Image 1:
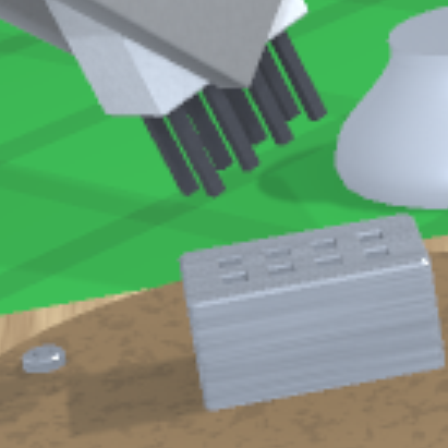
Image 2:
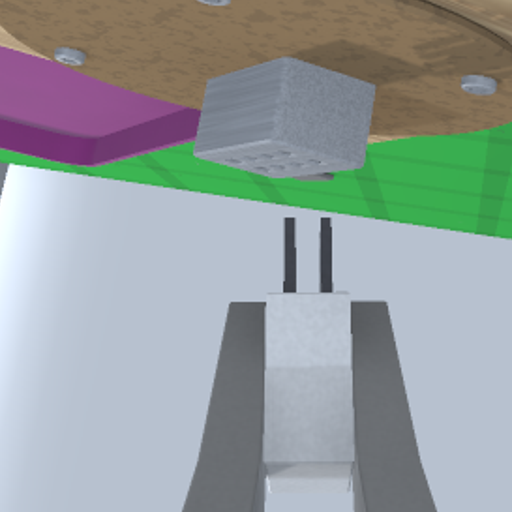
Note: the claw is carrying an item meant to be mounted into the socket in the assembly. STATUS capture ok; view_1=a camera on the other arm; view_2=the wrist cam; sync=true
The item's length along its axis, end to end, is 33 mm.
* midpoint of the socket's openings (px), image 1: [302, 257]
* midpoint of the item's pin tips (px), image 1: [255, 154]
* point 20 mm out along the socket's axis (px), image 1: [273, 81]
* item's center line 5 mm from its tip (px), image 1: [235, 114]
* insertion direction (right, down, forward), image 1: [0.12, 0.93, 0.36]
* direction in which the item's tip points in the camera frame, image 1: [0.40, 0.84, 0.37]
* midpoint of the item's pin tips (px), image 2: [307, 239]
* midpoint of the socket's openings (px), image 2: [274, 162]
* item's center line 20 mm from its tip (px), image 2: [308, 379]
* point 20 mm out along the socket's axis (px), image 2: [250, 299]
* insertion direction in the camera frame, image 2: [0.17, -0.94, 0.31]
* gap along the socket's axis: 10.3 mm
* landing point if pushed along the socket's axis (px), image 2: [319, 170]
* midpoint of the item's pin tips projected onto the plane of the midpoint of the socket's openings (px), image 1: [270, 242]

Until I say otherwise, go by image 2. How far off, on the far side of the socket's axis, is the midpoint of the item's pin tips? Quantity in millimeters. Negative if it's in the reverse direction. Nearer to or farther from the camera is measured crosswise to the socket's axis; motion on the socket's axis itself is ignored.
0.4

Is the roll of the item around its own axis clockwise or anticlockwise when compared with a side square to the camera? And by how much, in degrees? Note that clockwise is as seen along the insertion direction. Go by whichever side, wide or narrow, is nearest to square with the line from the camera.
0 deg

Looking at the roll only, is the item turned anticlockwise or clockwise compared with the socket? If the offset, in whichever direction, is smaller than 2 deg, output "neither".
anticlockwise

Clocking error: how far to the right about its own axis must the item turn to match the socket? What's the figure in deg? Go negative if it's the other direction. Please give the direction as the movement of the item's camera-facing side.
33

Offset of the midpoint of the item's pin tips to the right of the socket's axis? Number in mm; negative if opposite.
6.8

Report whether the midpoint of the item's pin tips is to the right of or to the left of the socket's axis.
right

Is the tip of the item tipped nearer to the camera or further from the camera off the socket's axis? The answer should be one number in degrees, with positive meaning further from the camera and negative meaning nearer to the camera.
14

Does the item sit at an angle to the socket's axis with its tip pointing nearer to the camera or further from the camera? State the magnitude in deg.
further, 14 deg

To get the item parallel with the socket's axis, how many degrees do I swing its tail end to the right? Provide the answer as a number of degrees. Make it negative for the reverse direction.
-9
